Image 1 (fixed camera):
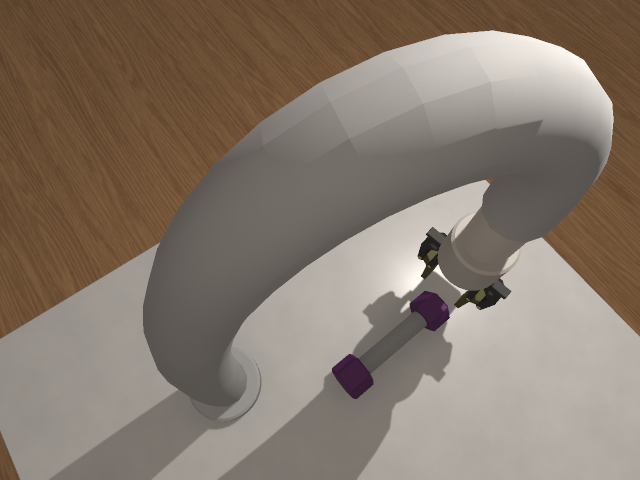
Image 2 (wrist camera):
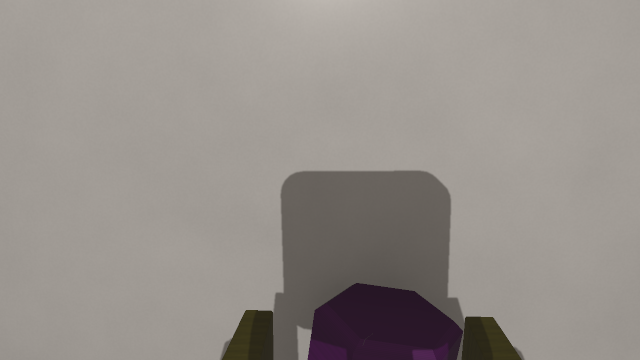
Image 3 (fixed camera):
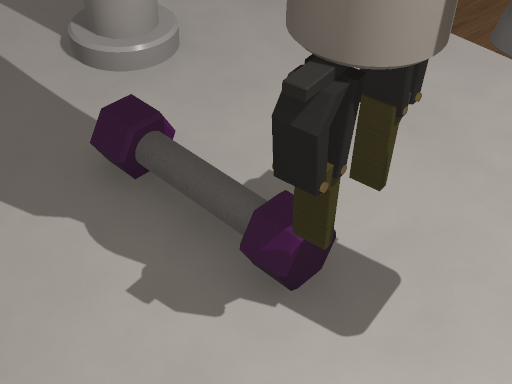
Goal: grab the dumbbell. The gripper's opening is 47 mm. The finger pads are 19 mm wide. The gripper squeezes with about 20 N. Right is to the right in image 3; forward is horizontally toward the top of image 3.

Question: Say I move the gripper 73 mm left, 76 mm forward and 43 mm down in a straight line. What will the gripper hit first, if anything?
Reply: The dumbbell
